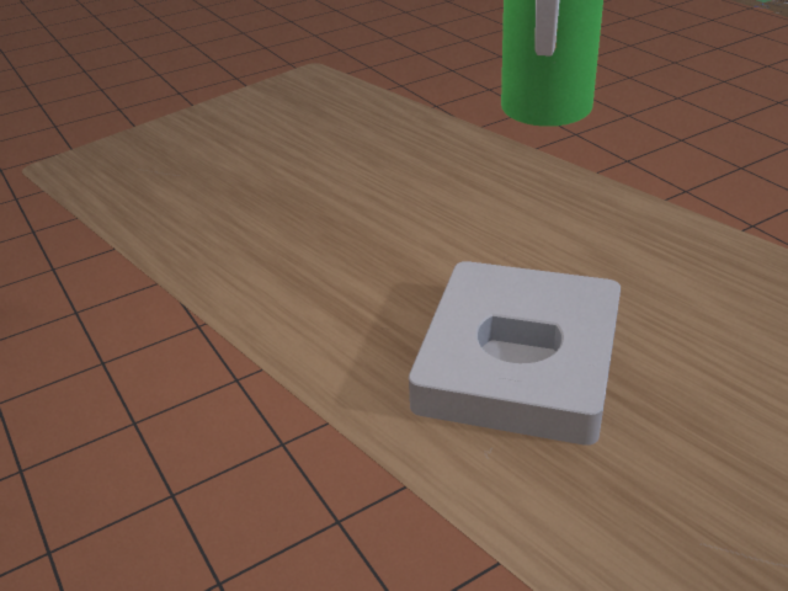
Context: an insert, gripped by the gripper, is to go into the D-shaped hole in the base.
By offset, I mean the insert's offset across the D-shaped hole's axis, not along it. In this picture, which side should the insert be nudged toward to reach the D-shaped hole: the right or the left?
It should be nudged toward the left.
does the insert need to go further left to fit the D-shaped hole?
yes
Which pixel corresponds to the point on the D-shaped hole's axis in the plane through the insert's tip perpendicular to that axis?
[531, 98]
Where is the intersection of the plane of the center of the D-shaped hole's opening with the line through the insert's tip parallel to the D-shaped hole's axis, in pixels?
[532, 342]
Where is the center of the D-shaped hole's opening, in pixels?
[519, 334]
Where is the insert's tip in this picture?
[546, 104]
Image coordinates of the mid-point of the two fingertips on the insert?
[550, 34]
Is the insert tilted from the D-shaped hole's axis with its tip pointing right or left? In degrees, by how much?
0 deg
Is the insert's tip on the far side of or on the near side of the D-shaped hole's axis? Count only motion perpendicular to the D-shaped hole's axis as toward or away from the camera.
Near side
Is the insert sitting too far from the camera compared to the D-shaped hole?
No
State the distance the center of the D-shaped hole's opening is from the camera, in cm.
30.9 cm
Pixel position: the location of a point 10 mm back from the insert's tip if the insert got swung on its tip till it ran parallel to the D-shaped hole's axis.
[548, 71]
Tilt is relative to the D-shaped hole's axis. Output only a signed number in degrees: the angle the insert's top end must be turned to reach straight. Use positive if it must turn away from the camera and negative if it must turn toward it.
4
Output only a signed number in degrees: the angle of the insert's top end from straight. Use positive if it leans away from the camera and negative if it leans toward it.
-4
